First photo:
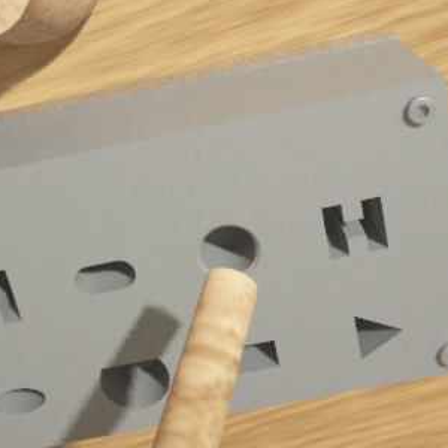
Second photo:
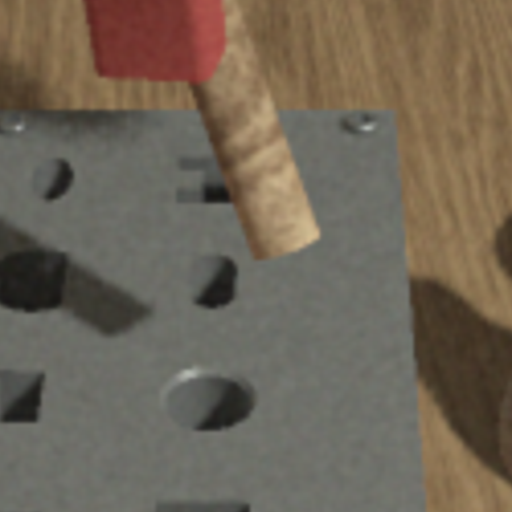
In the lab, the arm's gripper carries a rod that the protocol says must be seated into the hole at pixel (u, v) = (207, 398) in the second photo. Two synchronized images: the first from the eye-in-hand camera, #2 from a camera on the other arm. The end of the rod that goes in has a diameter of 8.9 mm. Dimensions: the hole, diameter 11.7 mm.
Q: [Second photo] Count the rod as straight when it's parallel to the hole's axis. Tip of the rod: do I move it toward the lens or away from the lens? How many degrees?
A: Away from the lens, 25°

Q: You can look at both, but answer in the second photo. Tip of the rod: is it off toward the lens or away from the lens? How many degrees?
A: Toward the lens, 25°

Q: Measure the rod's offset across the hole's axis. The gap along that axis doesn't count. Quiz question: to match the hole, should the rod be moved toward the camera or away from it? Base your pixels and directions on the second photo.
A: Away from it

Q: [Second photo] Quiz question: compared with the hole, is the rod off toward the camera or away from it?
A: Toward it

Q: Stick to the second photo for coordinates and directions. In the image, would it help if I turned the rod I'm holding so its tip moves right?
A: No
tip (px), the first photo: [231, 284]
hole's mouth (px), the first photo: [228, 253]
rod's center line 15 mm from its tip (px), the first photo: [207, 369]
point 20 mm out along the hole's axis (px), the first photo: [236, 312]
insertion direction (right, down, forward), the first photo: [0.00, -0.29, 0.96]
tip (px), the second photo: [286, 246]
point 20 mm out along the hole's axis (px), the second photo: [206, 283]
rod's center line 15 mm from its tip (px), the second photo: [245, 135]
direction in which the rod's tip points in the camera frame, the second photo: [0.36, 0.89, 0.28]
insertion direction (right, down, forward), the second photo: [0.06, 0.72, 0.69]
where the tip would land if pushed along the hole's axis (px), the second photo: [282, 402]
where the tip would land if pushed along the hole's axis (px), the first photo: [221, 209]

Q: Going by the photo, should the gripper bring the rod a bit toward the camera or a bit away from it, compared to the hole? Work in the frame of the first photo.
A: A bit away from the camera, 10.2 mm.

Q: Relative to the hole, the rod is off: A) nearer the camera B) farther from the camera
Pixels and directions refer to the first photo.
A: A
